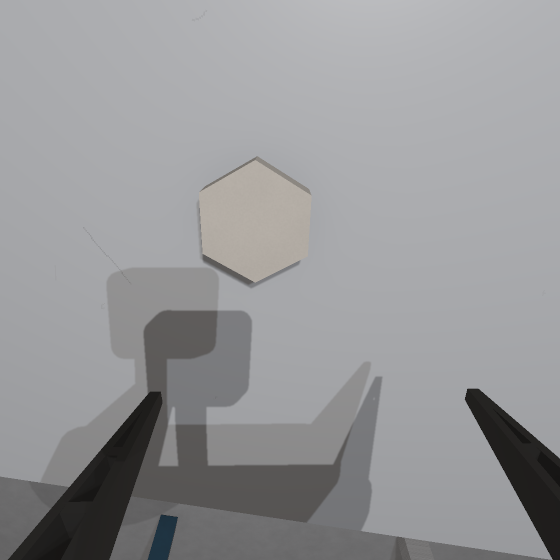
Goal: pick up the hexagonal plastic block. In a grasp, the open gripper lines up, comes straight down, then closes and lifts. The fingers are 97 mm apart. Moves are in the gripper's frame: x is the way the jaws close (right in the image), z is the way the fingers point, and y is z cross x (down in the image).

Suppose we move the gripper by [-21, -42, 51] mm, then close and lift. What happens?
It's held firmly, and lifts cleanly.

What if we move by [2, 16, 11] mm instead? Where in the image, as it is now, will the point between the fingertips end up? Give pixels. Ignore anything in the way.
[315, 408]

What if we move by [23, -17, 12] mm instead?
[382, 329]

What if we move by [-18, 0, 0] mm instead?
[256, 396]

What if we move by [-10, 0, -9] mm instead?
[281, 416]

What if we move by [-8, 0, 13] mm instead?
[287, 370]

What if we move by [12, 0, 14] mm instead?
[343, 367]

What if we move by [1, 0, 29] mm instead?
[309, 343]

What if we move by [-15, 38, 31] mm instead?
[271, 413]
